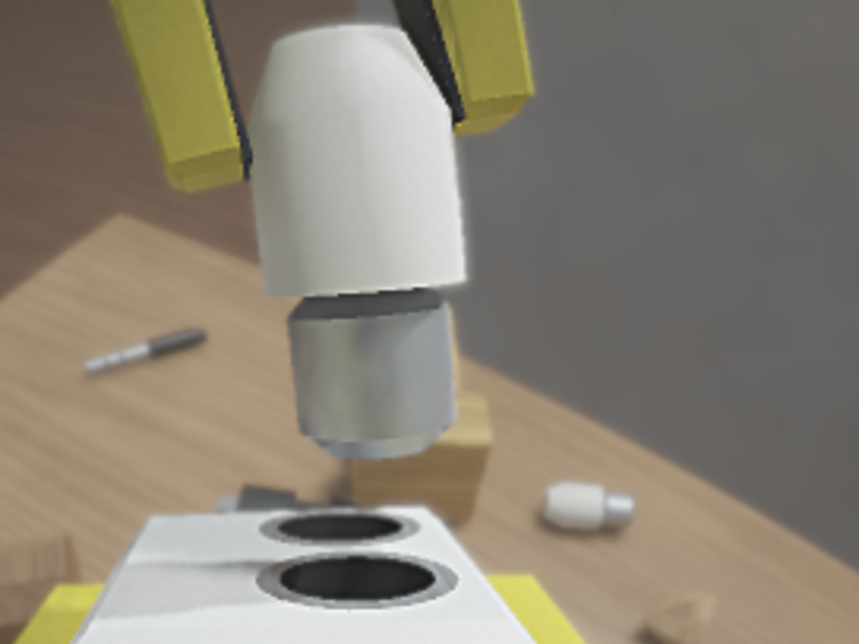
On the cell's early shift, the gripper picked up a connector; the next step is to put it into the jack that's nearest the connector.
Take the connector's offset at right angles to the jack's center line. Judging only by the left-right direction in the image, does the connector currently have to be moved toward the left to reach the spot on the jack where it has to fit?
Yes
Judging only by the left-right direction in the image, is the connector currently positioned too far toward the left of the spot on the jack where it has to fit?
No
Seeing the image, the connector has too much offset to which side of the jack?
The right
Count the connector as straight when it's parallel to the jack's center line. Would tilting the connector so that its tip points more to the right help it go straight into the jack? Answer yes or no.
no
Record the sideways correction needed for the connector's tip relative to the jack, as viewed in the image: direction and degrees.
Left, 4°
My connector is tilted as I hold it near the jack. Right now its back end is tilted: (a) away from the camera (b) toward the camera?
b
